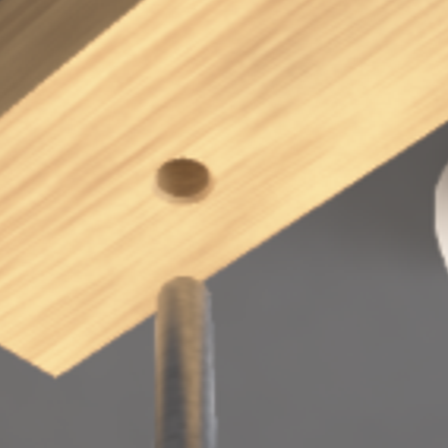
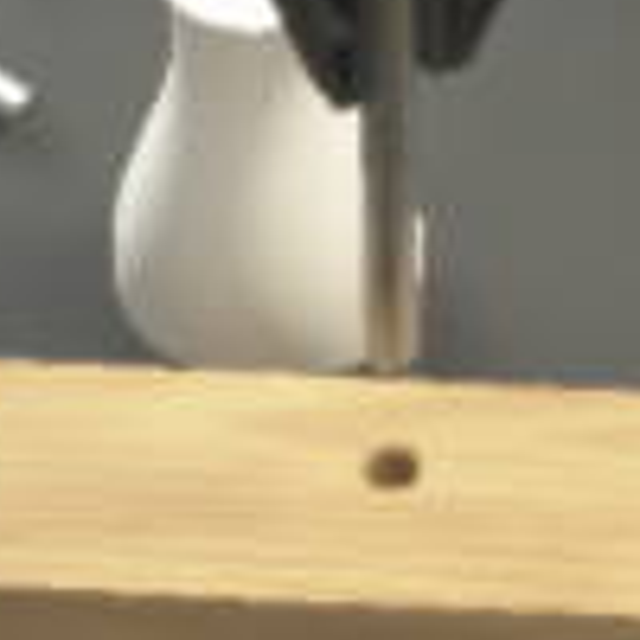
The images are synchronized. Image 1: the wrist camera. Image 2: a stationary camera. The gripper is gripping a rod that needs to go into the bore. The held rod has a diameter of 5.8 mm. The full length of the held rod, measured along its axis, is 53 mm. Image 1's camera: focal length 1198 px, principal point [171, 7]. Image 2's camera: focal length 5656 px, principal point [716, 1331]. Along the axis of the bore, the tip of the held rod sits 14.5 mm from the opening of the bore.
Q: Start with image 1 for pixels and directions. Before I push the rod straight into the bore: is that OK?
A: Yes. It's lined up and straight, so push it straight in.
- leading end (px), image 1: [183, 282]
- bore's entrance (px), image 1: [182, 181]
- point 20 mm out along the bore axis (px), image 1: [184, 324]
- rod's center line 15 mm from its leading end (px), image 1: [184, 406]
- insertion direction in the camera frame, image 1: [0.00, -0.60, 0.80]
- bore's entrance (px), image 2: [391, 466]
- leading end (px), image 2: [391, 364]
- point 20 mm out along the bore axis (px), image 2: [389, 325]
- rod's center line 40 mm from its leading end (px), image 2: [386, 61]
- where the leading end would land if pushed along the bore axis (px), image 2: [392, 466]
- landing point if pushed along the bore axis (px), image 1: [182, 183]
